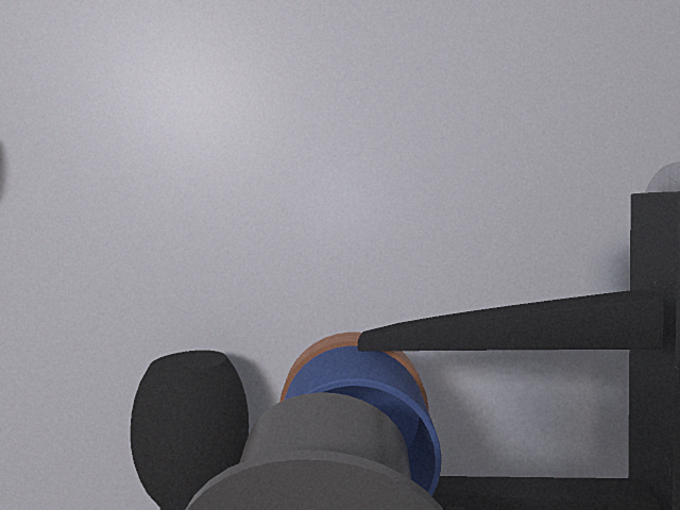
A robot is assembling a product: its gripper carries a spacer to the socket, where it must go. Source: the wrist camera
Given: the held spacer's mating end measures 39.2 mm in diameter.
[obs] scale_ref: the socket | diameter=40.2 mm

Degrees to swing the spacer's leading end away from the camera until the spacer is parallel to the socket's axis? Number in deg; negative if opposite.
+13
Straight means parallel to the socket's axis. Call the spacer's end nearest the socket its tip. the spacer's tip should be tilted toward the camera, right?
no
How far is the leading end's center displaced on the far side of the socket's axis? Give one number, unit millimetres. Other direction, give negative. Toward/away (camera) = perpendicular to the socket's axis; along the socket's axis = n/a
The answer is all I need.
-3.2
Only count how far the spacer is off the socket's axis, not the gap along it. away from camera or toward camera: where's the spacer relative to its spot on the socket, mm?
toward camera, 3.2 mm
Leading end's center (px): [326, 460]
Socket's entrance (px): [355, 462]
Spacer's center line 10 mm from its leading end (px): [323, 496]
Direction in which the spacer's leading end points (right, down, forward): [0.04, -0.34, 0.94]
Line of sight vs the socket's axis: 33 degrees
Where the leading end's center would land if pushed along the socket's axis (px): [327, 449]
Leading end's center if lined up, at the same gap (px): [355, 473]
